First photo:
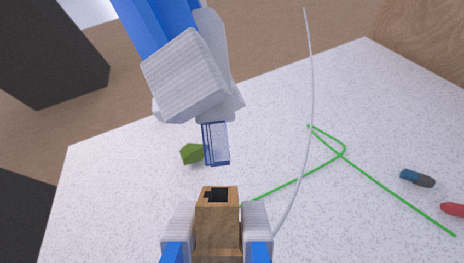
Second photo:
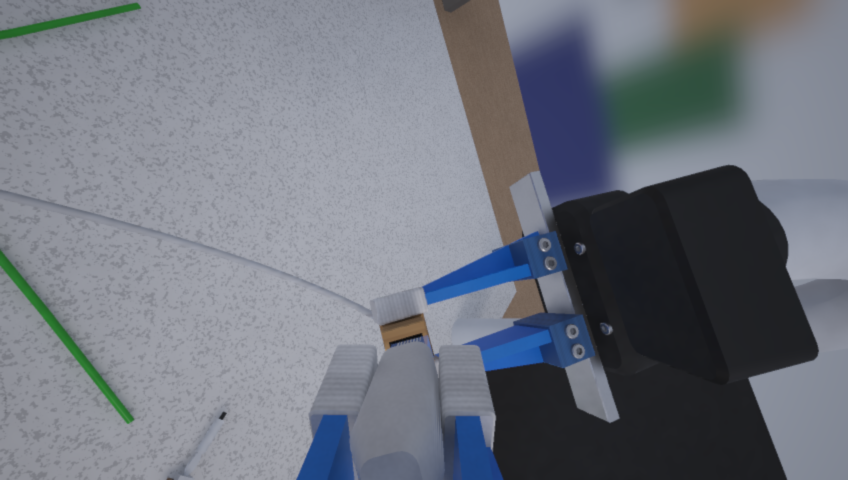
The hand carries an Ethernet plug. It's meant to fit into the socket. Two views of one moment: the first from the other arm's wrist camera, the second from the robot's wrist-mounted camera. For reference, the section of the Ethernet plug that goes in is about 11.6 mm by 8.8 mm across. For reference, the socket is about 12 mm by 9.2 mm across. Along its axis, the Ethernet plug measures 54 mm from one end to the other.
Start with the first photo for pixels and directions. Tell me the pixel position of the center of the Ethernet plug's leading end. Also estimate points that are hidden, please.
[221, 163]

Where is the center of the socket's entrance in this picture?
[218, 194]

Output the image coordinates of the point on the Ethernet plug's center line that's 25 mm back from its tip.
[213, 95]

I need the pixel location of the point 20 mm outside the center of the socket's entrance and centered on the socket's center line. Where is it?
[218, 142]

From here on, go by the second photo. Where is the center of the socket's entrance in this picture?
[408, 347]

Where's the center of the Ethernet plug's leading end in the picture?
[412, 349]

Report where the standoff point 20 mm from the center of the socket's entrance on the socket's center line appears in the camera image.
[410, 360]

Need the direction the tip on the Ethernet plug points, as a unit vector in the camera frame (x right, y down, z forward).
[0.01, 0.00, 1.00]

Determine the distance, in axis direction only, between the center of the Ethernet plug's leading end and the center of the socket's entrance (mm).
12.4 mm

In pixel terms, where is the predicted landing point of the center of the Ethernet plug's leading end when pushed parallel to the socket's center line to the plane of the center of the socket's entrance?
[410, 343]

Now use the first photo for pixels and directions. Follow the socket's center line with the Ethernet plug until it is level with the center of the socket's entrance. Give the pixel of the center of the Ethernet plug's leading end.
[221, 195]

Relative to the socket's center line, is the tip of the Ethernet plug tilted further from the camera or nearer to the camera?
nearer

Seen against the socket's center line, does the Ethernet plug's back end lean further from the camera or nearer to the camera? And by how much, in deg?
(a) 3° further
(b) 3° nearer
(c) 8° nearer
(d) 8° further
d

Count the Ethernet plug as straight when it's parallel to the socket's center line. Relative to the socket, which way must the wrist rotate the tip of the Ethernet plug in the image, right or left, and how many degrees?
Left, 6 degrees

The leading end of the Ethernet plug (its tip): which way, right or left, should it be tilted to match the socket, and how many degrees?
Left, 6°

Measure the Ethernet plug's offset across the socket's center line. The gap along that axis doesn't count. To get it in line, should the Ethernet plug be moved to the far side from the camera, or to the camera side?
To the far side from the camera, 1.3 mm.

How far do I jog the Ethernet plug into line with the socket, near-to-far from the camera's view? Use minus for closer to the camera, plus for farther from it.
+1.3 mm
